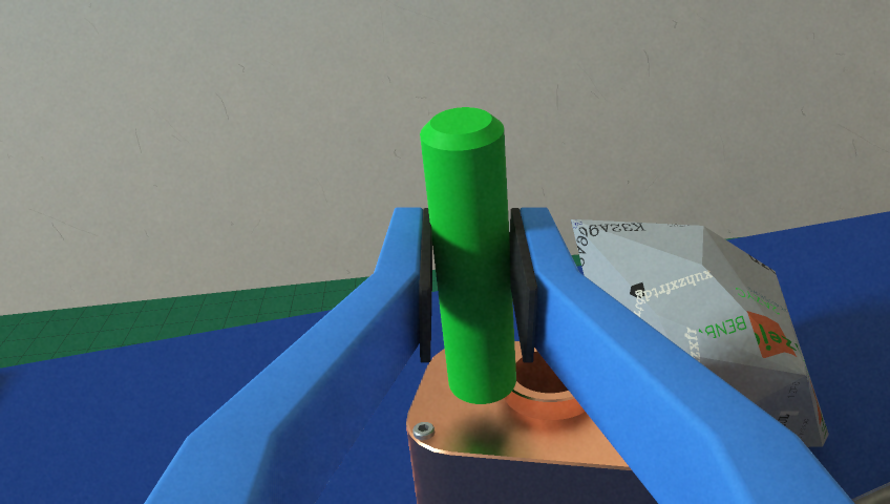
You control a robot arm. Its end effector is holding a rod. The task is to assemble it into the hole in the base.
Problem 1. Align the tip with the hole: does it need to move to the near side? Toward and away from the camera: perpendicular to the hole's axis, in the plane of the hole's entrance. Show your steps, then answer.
Tip at x=482, y=386, hole at x=549, y=370
Gap along the axis ≈ 0.9 mm
Pushed straight in, it lands at x=483, y=389
Its miss has a component of 16.2 px to the near side
Scale that way ≈ 2.71 px/mm
Offset = 16.2 / 2.71 = 6.0 mm
So: No
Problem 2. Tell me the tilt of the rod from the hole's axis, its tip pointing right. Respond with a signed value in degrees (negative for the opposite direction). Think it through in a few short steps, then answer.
Tip at x=482, y=386
50 mm back along its center line: x=466, y=186
If it were straight, that would be at x=465, y=170
The difference has a component of 1.7 px right
At about 5.4 px/mm, that's 1.7 / 5.4 = 0.3 mm
Its top leans asin(0.3 / 50) = 0° that way
So: 0
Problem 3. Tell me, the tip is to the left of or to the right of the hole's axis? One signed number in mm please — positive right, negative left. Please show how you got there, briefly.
Tip at x=482, y=386, hole at x=549, y=370
Gap along the axis ≈ 0.9 mm
Pushed straight in, it lands at x=483, y=389
Its miss has a component of 67.8 px left
Scale that way ≈ 4.56 px/mm
Offset = 67.8 / 4.56 = 14.9 mm
So: -14.9
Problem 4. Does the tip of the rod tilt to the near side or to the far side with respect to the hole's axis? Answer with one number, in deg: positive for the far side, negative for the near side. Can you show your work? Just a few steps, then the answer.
If it were straight, the rod would be seen about 54° from end-on
It's seen about 46° from end-on
Its top leans 54 - 46 = 8° to the near side, so its tip points to the far side
So: 8
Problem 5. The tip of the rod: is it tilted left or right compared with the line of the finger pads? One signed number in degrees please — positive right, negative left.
5
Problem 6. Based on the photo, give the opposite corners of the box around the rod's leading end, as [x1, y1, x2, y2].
[458, 369, 507, 404]
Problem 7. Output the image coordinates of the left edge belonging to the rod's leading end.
x=458, y=387
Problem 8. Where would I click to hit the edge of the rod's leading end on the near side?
x=482, y=404
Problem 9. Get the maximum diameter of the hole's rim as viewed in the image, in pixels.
74
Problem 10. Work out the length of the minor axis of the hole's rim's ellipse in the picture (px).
43
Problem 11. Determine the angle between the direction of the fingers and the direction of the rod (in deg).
81
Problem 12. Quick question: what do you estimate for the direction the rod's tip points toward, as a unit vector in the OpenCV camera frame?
[0.09, 0.82, 0.56]
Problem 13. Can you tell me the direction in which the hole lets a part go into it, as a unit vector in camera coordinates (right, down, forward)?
[0.09, 0.89, 0.44]
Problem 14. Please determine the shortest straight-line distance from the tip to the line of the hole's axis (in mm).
16.0
